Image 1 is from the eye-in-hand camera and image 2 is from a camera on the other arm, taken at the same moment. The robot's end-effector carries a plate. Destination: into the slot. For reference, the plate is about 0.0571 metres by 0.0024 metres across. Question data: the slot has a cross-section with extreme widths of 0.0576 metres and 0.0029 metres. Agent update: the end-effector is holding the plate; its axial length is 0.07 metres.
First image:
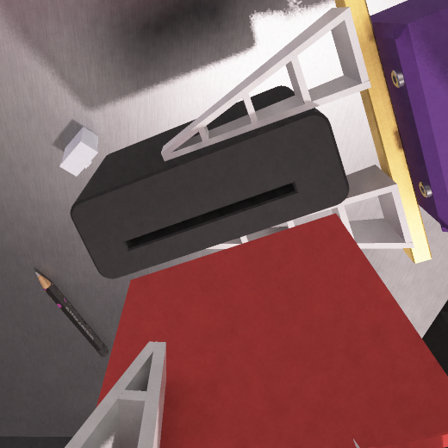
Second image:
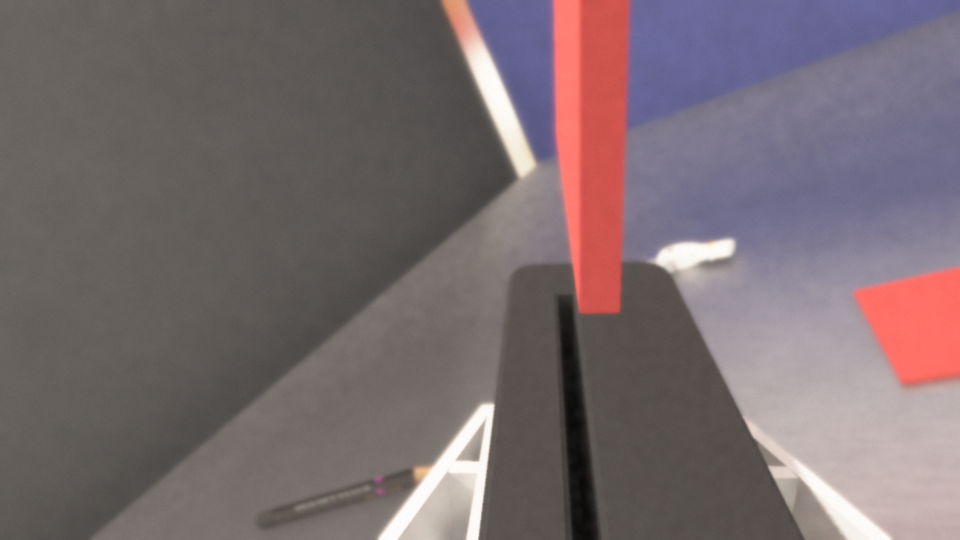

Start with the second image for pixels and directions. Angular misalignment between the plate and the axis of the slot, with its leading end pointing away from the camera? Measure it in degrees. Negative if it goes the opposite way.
0
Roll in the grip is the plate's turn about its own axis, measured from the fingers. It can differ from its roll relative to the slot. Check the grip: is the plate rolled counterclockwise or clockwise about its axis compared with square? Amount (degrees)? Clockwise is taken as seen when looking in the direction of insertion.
22° counterclockwise
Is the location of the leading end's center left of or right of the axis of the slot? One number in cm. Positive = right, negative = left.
0.0
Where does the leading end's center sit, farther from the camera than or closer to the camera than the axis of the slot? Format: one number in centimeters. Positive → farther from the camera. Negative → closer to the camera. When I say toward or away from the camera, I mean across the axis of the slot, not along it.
-0.6
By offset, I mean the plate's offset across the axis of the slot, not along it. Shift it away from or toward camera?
Away
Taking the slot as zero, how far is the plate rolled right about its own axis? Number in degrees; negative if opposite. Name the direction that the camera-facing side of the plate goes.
0
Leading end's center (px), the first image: (229, 251)
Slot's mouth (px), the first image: (206, 217)
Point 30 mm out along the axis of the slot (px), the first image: (208, 259)
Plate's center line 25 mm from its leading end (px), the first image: (235, 301)
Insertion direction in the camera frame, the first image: [0.11, -0.37, 0.92]
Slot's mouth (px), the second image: (573, 384)
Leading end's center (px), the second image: (574, 188)
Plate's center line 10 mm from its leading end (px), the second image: (574, 91)
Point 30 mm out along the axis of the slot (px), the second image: (572, 167)
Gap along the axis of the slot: 2.9 cm
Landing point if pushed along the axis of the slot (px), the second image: (574, 411)
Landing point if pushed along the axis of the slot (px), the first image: (224, 212)
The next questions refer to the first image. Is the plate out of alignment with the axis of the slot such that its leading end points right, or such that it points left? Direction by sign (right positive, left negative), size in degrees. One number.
0
